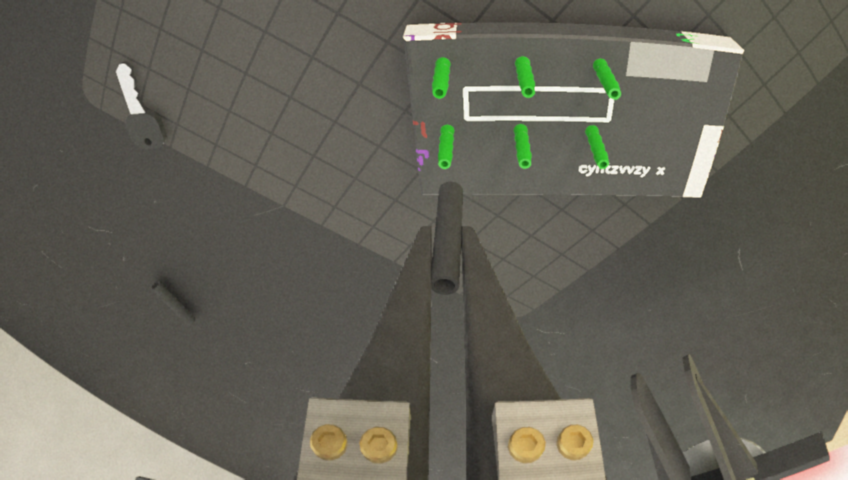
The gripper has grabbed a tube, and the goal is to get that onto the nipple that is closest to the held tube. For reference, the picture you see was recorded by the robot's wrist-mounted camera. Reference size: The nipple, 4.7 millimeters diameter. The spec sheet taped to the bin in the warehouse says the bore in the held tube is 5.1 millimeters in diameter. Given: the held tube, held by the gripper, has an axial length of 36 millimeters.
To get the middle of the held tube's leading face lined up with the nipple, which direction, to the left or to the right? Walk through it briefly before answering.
Leading end at (451, 190), nipple at (444, 164)
Gap along the axis ≈ 9.9 mm
Pushed straight on, it lands at (452, 170)
Its miss has a component of 8.3 px to the right
Scale that way ≈ 3.25 px/mm
Offset = 8.3 / 3.25 = 2.6 mm
=> Left

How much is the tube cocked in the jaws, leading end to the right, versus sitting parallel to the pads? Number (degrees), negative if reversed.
+4

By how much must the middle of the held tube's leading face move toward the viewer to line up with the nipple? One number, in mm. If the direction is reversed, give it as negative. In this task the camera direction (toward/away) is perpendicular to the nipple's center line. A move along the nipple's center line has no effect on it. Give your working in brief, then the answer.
Leading end at (451, 190), nipple at (444, 164)
Gap along the axis ≈ 9.9 mm
Pushed straight on, it lands at (452, 170)
Its miss has a component of 5.6 px away from the viewer
Scale that way ≈ 2.6 px/mm
Offset = 5.6 / 2.6 = 2.2 mm
=> +2.2

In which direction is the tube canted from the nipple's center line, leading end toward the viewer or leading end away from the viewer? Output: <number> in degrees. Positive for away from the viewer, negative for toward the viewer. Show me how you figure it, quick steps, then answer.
If it were straight, the tube would be seen about 39° from end-on
It's seen about 39° from end-on
Its rear end leans 39 - 39 = 0°
=> 0

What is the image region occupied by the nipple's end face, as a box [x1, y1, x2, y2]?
[438, 159, 450, 168]

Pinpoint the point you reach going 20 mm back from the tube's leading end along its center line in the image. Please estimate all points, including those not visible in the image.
(447, 238)

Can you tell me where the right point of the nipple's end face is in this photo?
(450, 164)

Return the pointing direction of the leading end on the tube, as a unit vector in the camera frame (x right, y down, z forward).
[0.08, -0.71, 0.70]

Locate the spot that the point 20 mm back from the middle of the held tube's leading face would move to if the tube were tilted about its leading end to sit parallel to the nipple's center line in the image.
(447, 238)

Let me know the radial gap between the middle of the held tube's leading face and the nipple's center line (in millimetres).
3.4
